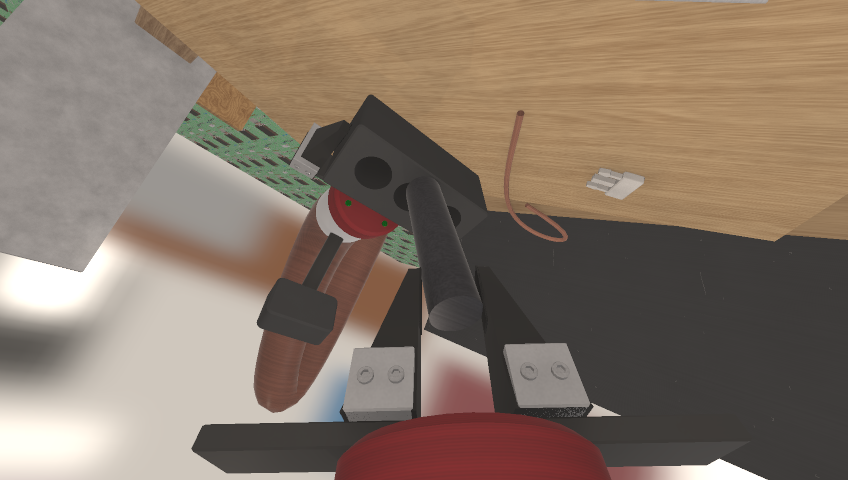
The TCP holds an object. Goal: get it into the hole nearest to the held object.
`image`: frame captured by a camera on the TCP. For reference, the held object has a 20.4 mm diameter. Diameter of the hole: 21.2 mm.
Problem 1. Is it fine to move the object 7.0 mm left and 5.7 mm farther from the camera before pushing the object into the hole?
No. Swing the object's tail end 7.6 degrees left and 4.2 degrees farther from the camera, pivoting on its tip. Then make that move, and slide it straight in.
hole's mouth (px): (411, 197)
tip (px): (423, 192)
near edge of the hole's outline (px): (411, 182)
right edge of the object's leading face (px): (440, 191)
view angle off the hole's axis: 35.6 degrees
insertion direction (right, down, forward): [-0.01, -0.69, 0.73]
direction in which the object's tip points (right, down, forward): [-0.14, -0.63, 0.77]
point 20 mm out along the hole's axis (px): (410, 218)
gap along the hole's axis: 2.3 mm
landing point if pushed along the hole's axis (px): (423, 189)
